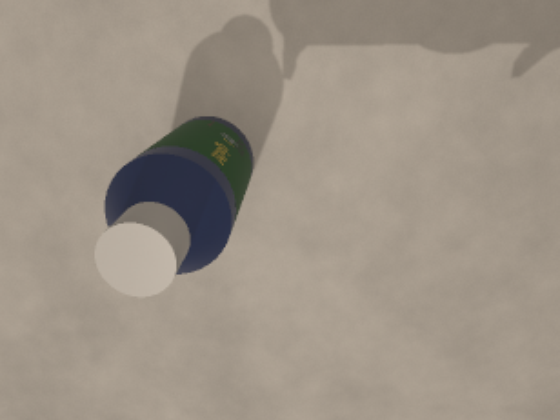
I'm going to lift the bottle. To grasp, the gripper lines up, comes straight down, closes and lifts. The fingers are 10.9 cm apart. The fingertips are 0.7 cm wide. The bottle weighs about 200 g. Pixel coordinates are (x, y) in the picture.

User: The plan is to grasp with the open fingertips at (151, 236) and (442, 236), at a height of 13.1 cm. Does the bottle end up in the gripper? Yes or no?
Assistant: No
